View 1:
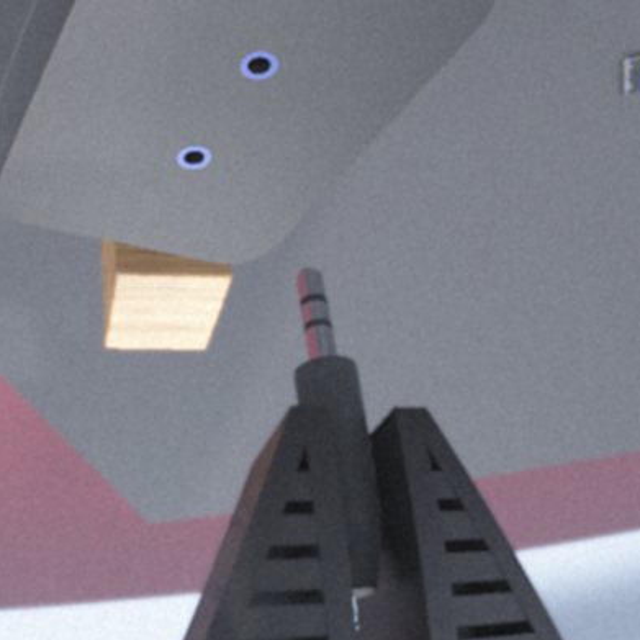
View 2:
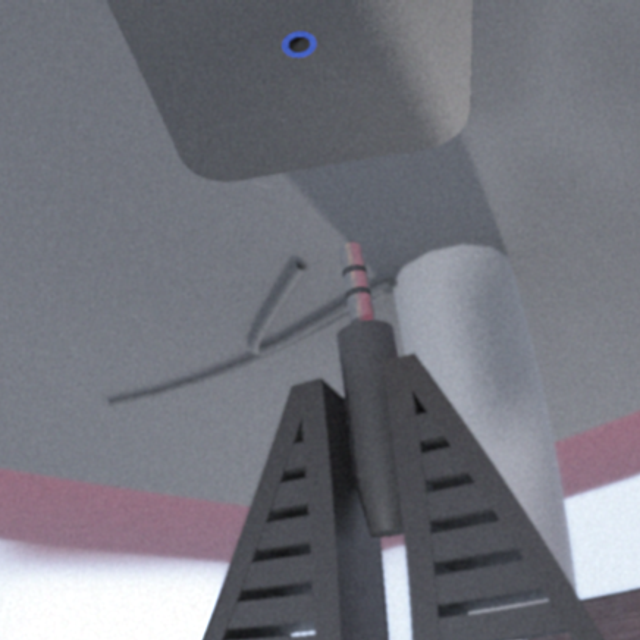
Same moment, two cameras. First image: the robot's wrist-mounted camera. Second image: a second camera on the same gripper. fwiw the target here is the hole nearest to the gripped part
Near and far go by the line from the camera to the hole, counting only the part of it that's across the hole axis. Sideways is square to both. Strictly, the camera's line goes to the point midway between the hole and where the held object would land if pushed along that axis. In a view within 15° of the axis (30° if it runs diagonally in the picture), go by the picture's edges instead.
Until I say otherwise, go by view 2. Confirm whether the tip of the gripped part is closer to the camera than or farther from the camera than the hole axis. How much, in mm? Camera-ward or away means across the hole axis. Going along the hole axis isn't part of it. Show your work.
View 2: tip at x=349, y=246, hole at x=299, y=44
View 1: tip at x=308, y=273, hole at x=259, y=65
Let g be the gap along the axis, d the offset away from view 2's camera, and s the offset to the right in view 2
s ≈ 0.9 mm
In view 2 it looks 29.1 mm out along the axis: 0.66 g + 0.75 d = 29.1
In view 1 it looks 26.8 mm out along the axis: 0.67 g - 0.58 d - 0.45 s = 26.8
Solving: g = 42.1 mm, d = 1.7 mm
Answer: farther, 1.7 mm
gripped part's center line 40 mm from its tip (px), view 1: x=353, y=586
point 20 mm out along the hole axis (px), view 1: x=280, y=156
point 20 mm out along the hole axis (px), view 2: x=318, y=126
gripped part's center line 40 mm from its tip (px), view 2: x=390, y=526
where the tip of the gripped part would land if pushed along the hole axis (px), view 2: x=306, y=51
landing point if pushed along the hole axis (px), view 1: x=259, y=55
